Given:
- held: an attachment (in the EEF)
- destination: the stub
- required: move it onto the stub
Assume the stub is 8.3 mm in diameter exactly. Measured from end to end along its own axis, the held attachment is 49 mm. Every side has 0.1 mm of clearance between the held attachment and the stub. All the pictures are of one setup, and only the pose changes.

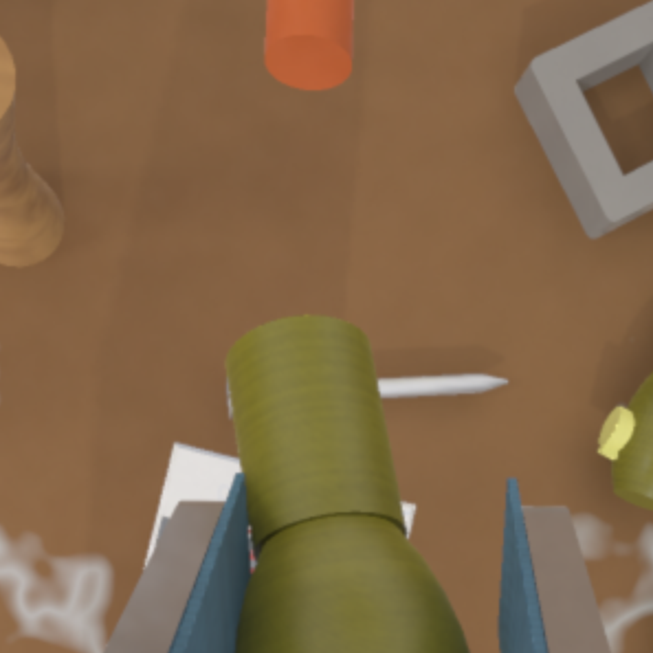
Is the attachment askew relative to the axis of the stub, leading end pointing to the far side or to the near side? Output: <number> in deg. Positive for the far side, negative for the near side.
+11.0

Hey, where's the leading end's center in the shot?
[298, 356]

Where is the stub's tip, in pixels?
[308, 63]

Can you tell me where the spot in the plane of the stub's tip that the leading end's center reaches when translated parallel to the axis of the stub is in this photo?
[308, 76]

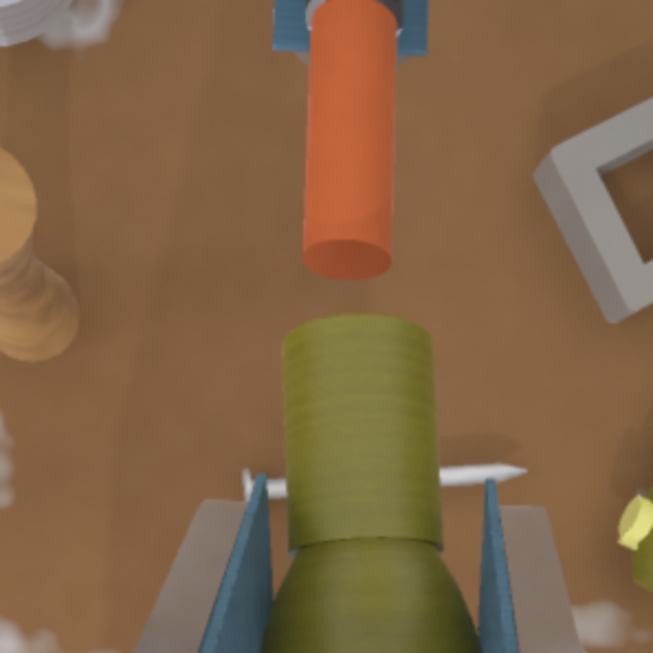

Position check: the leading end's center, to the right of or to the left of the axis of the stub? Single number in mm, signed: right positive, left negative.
+1.1

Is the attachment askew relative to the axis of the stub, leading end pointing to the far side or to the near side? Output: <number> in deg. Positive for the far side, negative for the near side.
-1.1

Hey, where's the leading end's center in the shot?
[357, 341]

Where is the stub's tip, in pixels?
[347, 260]

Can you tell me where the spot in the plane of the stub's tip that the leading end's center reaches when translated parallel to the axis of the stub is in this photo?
[360, 248]

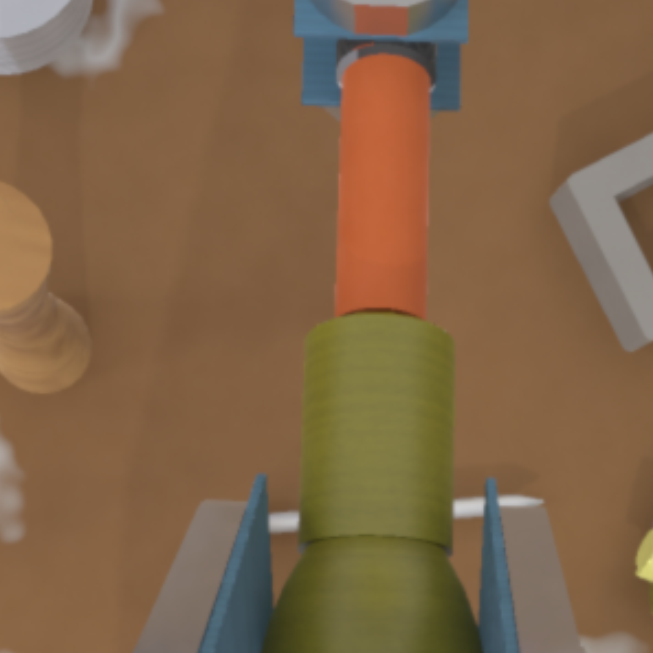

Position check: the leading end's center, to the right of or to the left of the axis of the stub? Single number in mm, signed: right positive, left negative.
0.0

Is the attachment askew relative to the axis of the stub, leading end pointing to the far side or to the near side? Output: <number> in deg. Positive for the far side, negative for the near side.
0.0

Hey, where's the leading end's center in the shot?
[380, 342]

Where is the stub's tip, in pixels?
[380, 326]

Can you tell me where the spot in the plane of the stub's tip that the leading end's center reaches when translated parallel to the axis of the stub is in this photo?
[380, 326]

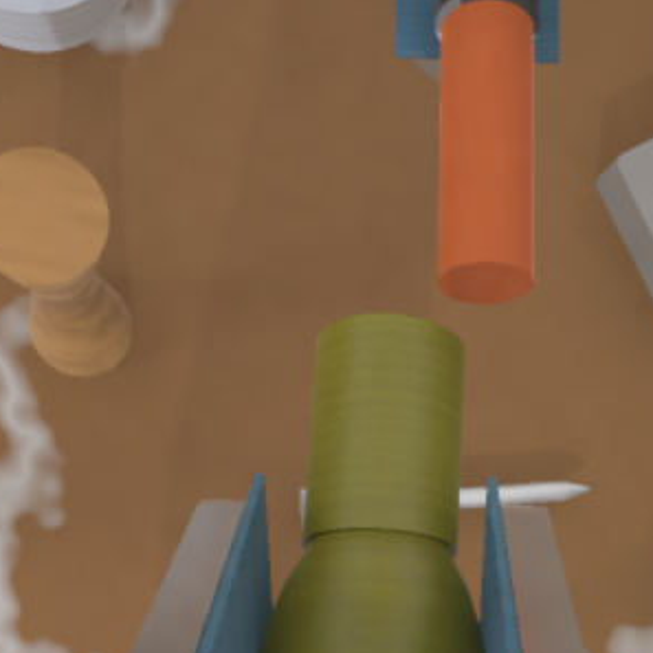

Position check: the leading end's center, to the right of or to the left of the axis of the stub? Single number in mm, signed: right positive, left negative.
-8.3

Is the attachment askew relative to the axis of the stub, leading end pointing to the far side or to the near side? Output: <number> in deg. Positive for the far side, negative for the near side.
+3.2

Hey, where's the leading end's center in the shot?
[391, 346]

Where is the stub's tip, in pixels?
[485, 284]

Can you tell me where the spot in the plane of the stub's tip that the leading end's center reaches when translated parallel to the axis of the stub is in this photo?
[392, 311]

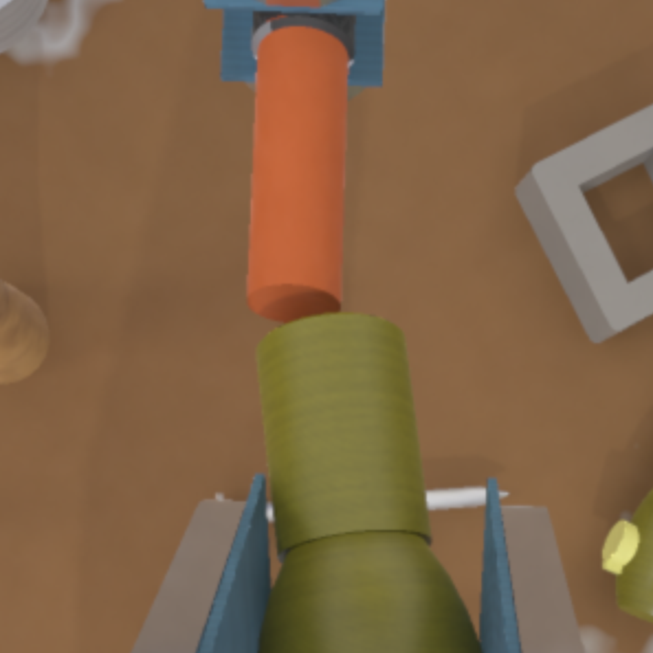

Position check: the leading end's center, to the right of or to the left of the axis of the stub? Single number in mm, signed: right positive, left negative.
+3.4

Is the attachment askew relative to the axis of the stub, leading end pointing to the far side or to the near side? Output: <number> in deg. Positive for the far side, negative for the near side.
+2.1

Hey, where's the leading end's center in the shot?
[330, 345]

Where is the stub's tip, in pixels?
[294, 304]

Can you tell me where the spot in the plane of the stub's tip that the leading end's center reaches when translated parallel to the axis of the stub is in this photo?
[331, 317]

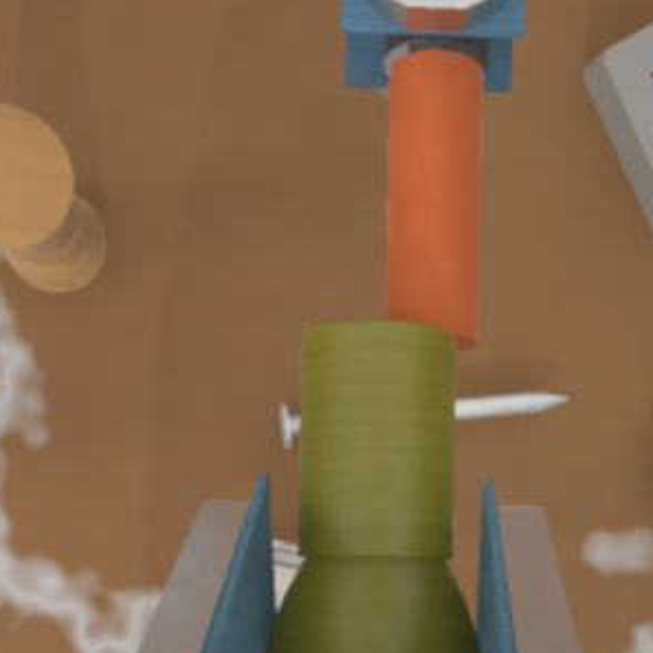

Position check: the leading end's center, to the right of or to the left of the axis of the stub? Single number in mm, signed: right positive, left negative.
-4.6

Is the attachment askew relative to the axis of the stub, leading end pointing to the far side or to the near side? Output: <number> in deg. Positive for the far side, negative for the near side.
0.0

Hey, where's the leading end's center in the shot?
[379, 337]

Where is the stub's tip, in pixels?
[431, 343]

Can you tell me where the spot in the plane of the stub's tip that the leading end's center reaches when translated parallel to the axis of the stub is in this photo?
[379, 335]

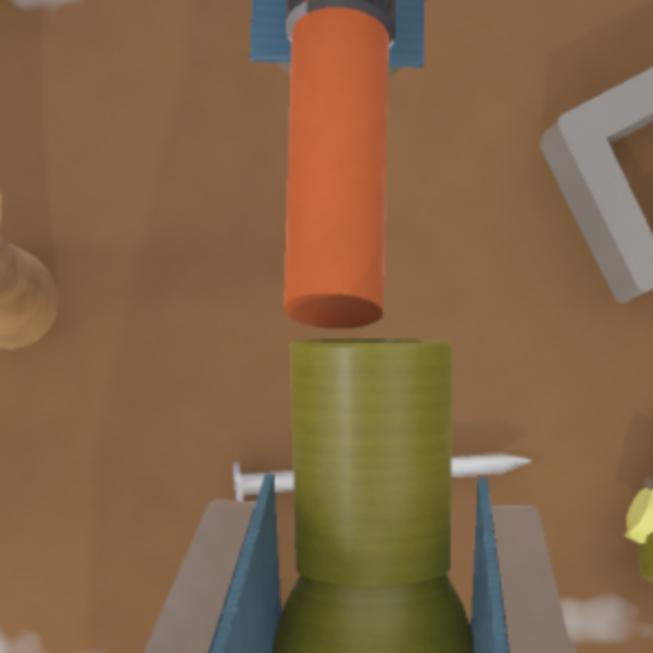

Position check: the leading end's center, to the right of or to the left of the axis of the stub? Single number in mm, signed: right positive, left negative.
+3.2

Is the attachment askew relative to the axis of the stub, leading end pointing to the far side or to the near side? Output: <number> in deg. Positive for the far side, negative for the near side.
-20.9

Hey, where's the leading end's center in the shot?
[371, 340]

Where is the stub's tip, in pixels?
[333, 311]

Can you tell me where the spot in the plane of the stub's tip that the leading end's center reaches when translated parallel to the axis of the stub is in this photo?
[372, 311]

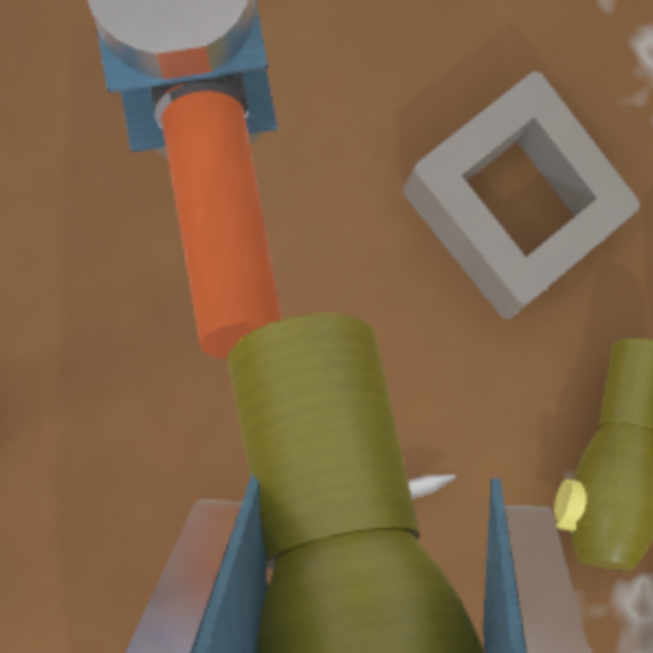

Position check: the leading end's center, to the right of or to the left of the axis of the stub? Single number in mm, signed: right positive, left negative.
+5.3

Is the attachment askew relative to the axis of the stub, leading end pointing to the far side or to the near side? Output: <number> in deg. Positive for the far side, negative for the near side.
+0.3

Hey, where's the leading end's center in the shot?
[301, 346]

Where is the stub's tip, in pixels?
[242, 340]

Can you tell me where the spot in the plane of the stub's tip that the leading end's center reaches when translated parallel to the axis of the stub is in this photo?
[291, 294]
